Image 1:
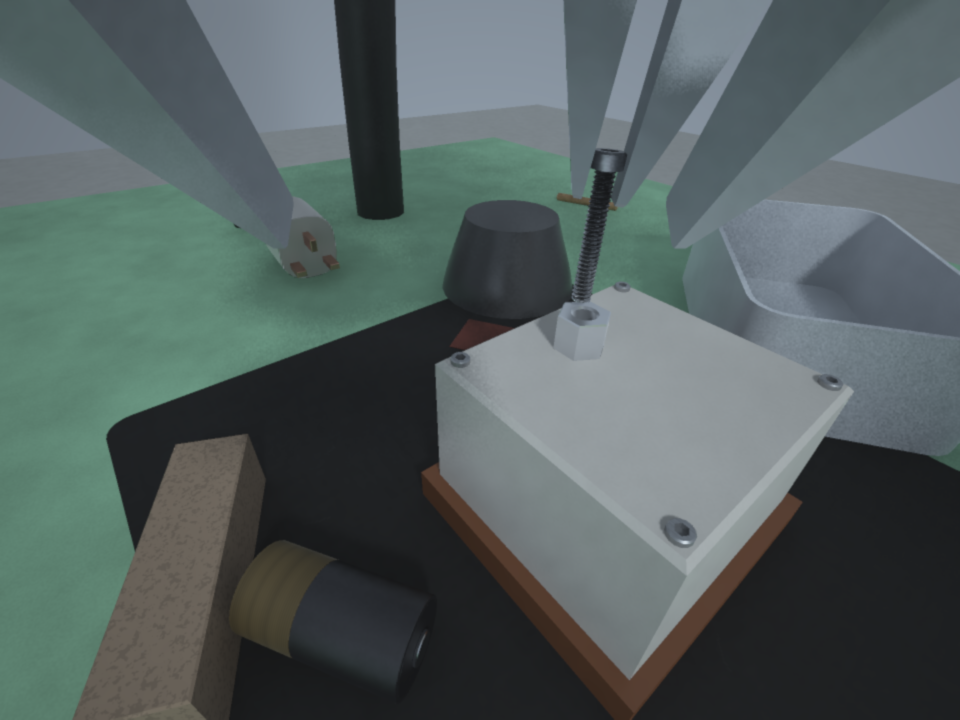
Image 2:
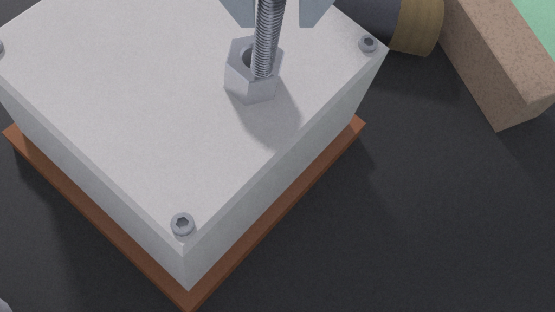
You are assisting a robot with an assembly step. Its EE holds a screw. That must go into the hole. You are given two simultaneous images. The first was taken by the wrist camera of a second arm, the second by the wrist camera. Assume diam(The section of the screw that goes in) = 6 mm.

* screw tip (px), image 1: (580, 299)
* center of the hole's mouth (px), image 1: (585, 313)
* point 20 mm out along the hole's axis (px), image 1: (596, 250)
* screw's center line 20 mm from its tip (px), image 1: (593, 235)
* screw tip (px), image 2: (261, 68)
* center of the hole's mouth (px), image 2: (255, 56)
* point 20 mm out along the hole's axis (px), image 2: (263, 7)
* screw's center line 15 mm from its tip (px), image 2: (266, 38)
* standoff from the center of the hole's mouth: 1.9 mm
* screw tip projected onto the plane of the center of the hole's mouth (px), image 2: (261, 72)
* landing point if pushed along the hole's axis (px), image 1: (579, 304)
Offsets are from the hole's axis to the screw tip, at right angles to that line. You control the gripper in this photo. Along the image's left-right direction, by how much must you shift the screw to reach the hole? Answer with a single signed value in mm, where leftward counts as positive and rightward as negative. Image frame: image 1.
-2.0 mm
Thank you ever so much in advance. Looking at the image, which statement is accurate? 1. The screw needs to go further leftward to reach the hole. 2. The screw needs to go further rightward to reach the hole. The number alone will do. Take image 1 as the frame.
2
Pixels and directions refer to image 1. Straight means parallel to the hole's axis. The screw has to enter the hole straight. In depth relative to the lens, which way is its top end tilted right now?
Away from the lens
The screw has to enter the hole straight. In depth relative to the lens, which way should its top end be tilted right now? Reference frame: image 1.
Toward the lens
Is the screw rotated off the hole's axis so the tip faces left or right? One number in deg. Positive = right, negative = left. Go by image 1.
-1
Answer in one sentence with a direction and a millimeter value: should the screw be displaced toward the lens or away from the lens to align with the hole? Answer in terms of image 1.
It should be displaced 4.6 mm toward the lens.
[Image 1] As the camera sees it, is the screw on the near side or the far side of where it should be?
the far side
